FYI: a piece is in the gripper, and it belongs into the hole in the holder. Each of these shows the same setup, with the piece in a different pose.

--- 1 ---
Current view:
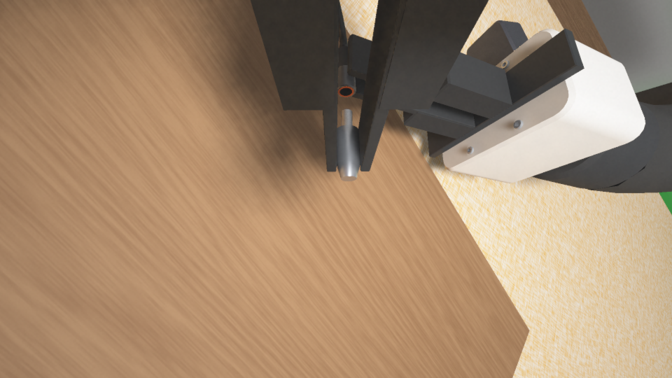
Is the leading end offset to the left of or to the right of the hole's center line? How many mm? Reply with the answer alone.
0.0 mm
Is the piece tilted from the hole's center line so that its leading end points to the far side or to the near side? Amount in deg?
0°
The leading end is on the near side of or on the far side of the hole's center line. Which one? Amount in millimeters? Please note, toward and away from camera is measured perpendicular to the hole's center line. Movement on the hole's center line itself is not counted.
0.0 mm
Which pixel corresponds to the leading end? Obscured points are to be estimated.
[346, 110]
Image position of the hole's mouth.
[345, 91]

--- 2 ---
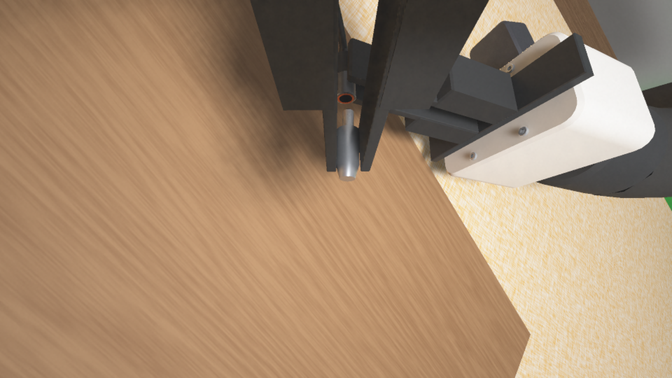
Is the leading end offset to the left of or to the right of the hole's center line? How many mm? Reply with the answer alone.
Right, 1.1 mm
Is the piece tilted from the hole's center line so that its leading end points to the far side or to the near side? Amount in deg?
Far side, 1°
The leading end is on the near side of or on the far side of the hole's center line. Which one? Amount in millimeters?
Far side, 3.1 mm
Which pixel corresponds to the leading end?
[348, 110]
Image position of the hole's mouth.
[345, 98]

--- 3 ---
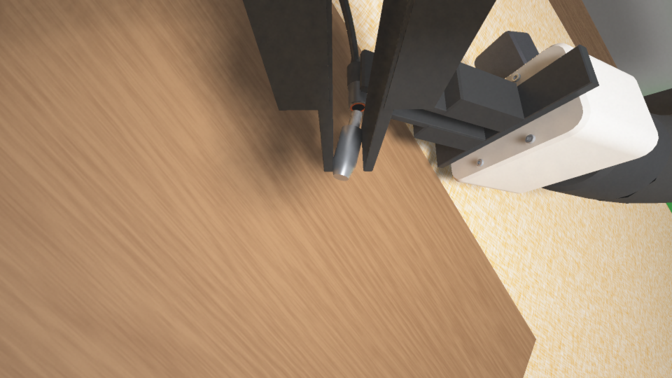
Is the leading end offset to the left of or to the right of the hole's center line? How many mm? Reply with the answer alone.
Left, 0.5 mm
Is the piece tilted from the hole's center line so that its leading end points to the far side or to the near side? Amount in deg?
Far side, 2°
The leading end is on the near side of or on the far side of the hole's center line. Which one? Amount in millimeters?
Near side, 1.5 mm
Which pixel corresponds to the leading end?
[357, 112]
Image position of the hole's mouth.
[358, 107]

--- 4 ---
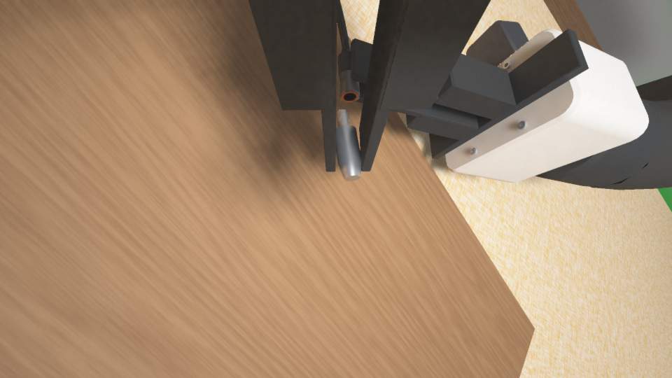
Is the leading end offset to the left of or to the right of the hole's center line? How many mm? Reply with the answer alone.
Left, 4.4 mm
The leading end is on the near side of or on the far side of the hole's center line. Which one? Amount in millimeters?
Far side, 0.1 mm
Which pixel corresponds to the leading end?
[341, 111]
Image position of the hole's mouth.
[349, 96]

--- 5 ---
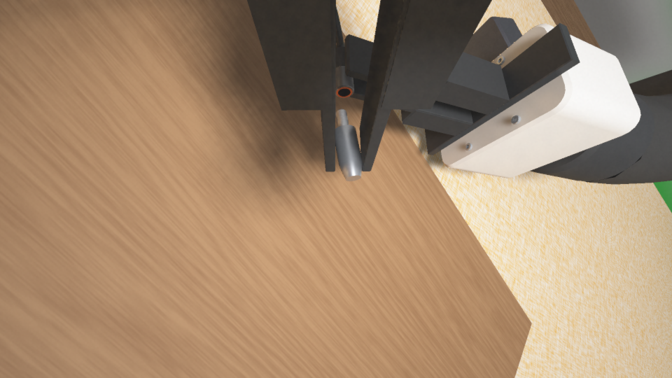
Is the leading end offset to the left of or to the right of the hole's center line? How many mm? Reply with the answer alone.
Left, 2.4 mm
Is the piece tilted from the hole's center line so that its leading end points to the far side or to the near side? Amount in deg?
Near side, 1°
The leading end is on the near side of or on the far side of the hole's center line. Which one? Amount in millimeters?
Near side, 0.2 mm
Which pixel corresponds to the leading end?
[340, 111]
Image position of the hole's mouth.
[344, 92]

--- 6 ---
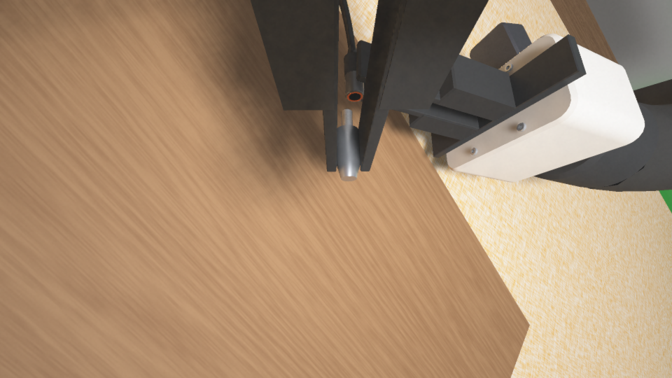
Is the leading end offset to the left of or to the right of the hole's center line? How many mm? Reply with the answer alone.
Left, 4.4 mm
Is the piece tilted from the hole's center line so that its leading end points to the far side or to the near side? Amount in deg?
Far side, 1°
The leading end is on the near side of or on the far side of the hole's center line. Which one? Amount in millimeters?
Near side, 4.7 mm
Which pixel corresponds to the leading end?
[346, 110]
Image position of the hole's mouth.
[354, 96]

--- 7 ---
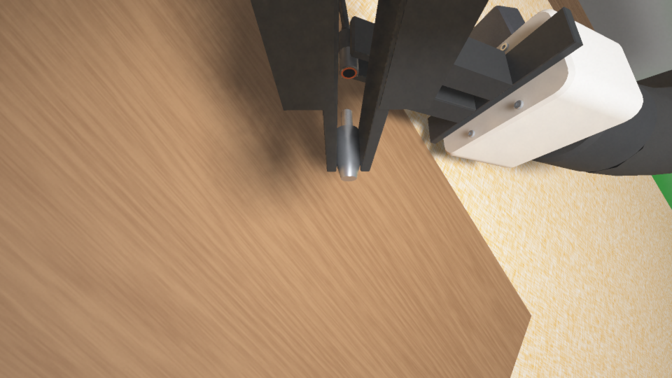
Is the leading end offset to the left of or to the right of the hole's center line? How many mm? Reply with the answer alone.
Left, 2.3 mm
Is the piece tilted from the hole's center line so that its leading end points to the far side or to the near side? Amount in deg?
0°
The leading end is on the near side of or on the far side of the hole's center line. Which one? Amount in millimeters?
Far side, 1.4 mm
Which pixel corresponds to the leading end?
[346, 110]
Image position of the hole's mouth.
[349, 73]

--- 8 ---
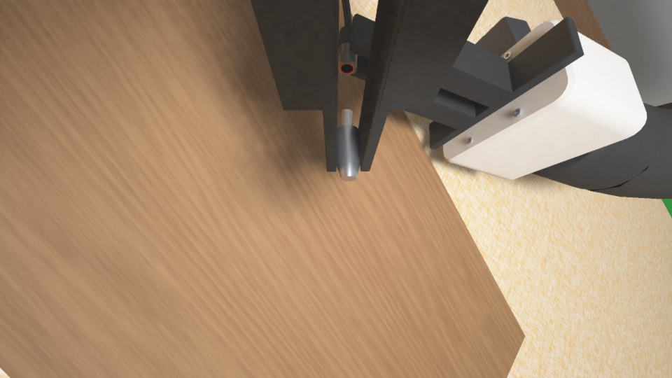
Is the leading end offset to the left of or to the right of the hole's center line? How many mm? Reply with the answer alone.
Right, 0.7 mm
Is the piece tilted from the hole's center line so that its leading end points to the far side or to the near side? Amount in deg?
Near side, 2°
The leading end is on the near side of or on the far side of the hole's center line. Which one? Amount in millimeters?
Far side, 2.0 mm
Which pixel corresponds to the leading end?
[346, 110]
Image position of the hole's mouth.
[347, 68]
